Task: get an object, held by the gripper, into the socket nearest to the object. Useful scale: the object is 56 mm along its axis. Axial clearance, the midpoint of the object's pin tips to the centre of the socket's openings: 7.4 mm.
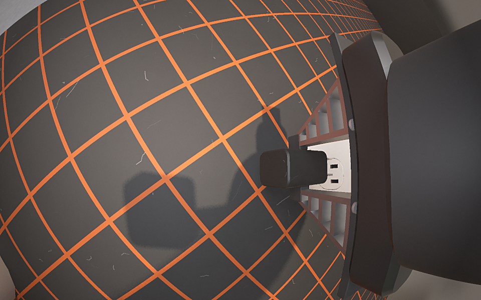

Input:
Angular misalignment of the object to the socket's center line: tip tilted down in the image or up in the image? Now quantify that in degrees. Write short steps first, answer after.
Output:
Tip at [324, 167]
50 mm back along its center line: [279, 168]
If it were straight, that would be at [278, 169]
The difference has a component of 1.1 px up in the image
At about 1.51 px/mm, that's 1.1 / 1.51 = 0.7 mm
Its tail end leans asin(0.7 / 50) = 1° that way, so its tip points down in the image
Final answer: Down, 1°
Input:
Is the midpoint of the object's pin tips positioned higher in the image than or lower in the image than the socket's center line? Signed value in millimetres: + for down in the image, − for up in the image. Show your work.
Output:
Tip at [324, 167], socket at [329, 174]
Gap along the axis ≈ 7.4 mm
Pushed straight in, it lands at [329, 166]
Its miss has a component of 7.2 px up in the image
Scale that way ≈ 1.16 px/mm
Offset = 7.2 / 1.16 = 6.2 mm
Final answer: -6.2
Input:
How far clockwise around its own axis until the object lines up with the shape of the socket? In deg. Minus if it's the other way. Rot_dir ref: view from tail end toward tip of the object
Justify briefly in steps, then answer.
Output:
Across its tip, its midline runs from [324, 158] to [324, 175]
Matched to the socket, that would run from [324, 158] to [325, 175]
So it's rolled about 1° clockwise
Final answer: -1
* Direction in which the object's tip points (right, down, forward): [0.90, 0.04, 0.44]
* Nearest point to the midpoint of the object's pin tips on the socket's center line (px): [324, 174]
